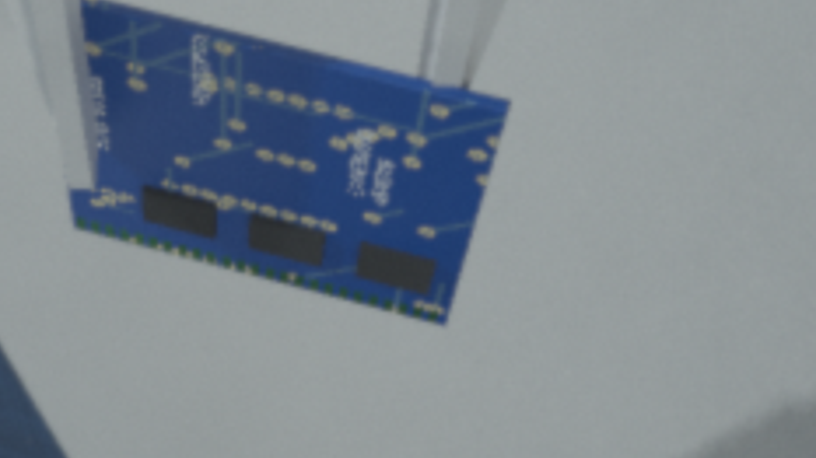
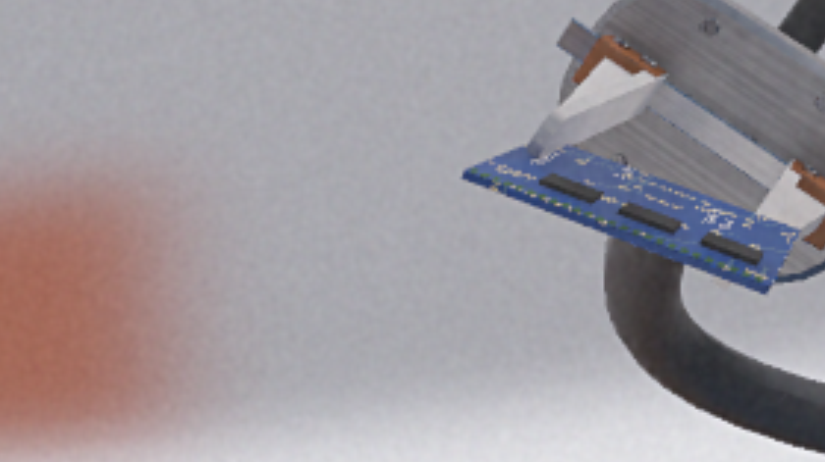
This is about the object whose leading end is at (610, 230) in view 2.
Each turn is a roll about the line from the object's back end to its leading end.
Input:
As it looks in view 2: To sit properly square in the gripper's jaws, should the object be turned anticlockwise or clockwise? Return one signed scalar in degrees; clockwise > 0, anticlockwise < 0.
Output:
15.4

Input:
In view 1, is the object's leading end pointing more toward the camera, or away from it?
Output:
away

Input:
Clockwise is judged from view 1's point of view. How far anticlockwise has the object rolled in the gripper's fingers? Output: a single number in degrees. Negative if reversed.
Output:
-15.4

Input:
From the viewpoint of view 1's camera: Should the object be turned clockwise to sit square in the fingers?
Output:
no

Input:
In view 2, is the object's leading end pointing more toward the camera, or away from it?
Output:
toward
